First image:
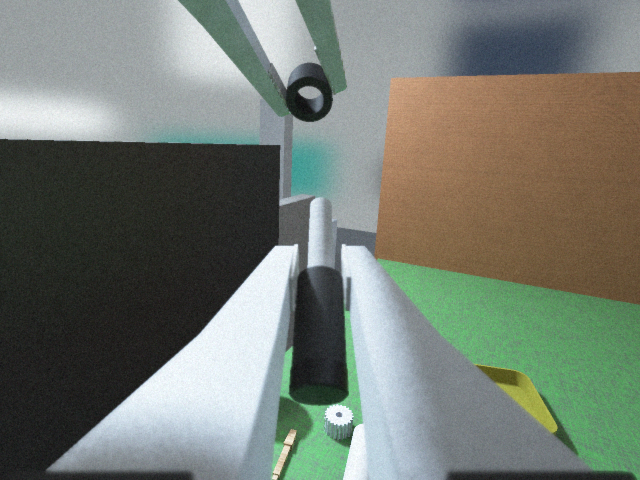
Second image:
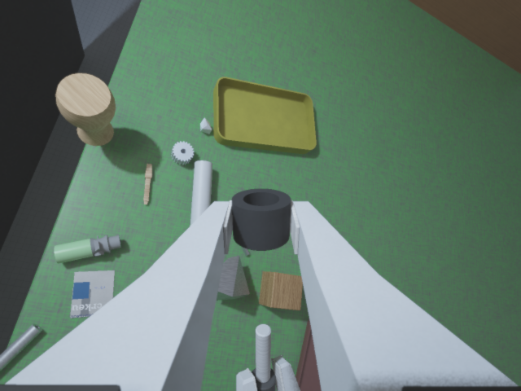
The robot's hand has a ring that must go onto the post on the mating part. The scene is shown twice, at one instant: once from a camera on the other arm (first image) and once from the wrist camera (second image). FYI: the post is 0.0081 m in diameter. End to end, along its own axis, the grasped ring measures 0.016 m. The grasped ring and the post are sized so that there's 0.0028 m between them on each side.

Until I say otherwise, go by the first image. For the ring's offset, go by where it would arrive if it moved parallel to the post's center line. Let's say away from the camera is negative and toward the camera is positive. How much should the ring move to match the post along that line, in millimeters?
-10.4 mm
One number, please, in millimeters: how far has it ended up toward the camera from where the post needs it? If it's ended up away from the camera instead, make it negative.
+10.4 mm
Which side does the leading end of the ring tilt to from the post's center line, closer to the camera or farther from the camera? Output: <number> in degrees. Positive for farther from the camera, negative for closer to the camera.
0
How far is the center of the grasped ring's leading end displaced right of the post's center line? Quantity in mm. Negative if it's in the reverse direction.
-6.6
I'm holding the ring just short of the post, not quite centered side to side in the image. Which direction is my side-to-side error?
Leftward.
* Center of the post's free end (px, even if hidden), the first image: (321, 204)
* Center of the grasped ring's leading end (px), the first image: (309, 100)
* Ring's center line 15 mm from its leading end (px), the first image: (310, 86)
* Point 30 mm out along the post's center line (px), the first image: (321, 158)
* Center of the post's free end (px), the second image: (263, 329)
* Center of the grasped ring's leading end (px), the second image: (261, 235)
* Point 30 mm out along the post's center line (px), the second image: (263, 281)
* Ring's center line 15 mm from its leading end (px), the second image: (261, 201)
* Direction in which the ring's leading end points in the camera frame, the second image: [0.00, 0.93, 0.37]
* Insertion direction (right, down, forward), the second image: [0.00, 0.93, 0.37]
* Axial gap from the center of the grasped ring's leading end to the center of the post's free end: 61.8 mm
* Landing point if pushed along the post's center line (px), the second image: (261, 349)
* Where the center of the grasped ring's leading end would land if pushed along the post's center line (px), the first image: (303, 181)
